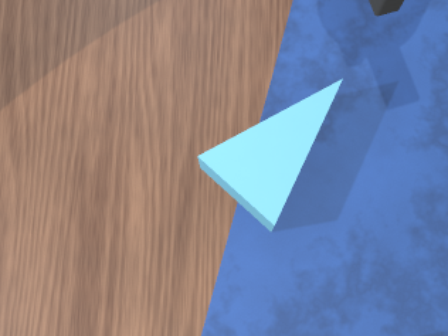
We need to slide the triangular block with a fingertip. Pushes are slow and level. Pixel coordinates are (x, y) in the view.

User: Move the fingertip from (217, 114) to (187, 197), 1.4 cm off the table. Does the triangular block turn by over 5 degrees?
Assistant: Yes.
